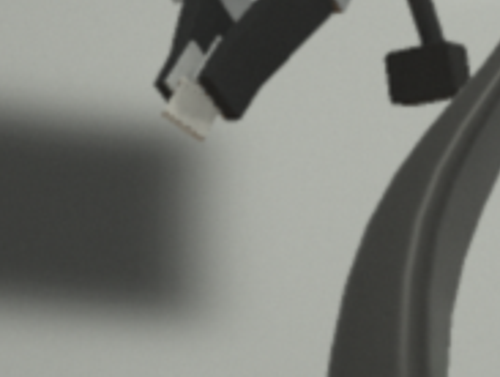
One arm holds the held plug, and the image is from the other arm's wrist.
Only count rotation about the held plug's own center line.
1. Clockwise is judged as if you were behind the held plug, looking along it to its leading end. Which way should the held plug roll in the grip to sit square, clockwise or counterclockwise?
counterclockwise

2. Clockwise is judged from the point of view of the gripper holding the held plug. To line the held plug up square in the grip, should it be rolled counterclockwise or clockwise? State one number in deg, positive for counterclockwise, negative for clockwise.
32
